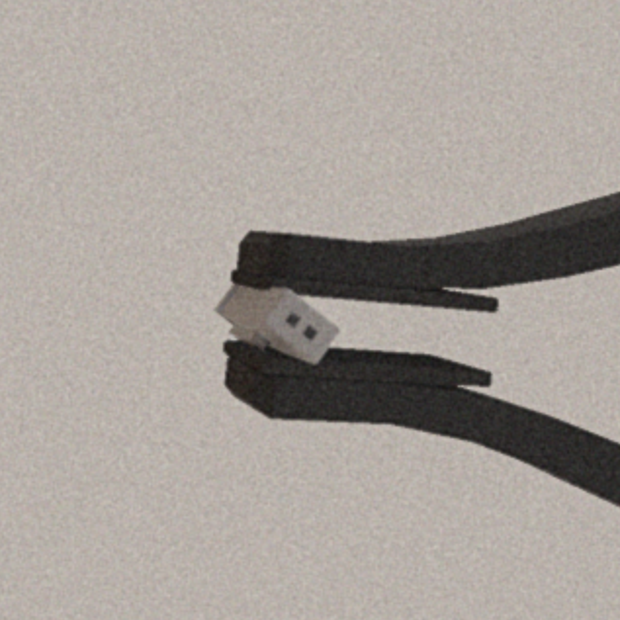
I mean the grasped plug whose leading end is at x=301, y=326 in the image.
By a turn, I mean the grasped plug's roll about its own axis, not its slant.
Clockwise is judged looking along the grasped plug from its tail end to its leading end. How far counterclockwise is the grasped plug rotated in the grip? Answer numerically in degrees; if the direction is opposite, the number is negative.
32
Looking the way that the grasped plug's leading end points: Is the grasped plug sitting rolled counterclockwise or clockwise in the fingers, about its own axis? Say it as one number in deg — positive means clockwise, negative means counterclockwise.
-32
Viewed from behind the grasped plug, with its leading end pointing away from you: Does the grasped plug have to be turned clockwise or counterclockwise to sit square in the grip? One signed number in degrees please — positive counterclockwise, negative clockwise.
-32
